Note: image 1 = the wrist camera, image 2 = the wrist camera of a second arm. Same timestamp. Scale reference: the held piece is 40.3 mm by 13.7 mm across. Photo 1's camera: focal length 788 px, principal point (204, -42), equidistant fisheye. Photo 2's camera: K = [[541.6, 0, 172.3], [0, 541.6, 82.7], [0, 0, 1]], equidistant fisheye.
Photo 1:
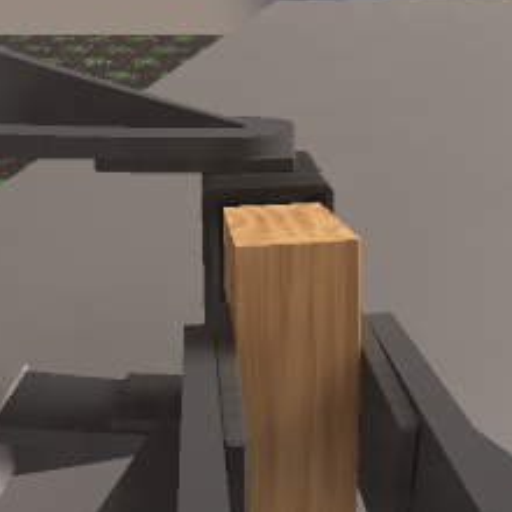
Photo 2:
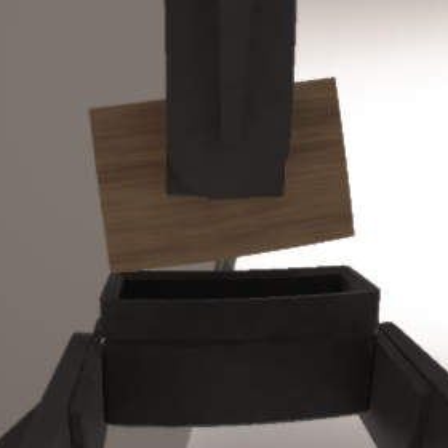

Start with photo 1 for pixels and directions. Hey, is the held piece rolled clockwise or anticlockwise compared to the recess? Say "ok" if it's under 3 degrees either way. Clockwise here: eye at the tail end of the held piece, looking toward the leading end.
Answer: ok
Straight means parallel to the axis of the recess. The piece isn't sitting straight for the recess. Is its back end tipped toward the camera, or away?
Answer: Toward
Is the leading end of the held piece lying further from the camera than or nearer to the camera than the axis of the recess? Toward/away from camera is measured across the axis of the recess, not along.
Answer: nearer
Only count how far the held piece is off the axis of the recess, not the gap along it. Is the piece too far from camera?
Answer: No
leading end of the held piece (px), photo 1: (273, 339)
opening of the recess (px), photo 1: (268, 329)
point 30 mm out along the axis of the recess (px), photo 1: (290, 433)
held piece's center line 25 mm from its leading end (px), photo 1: (297, 405)
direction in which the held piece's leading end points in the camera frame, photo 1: [-0.02, 0.16, 0.99]
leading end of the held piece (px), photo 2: (231, 249)
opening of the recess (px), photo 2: (238, 283)
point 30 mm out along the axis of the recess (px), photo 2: (239, 111)
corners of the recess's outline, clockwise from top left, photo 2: (123, 273), (339, 267), (364, 288), (115, 296)
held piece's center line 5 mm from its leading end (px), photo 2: (227, 221)
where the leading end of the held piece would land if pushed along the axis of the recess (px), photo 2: (230, 283)
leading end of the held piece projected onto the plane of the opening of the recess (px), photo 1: (270, 321)
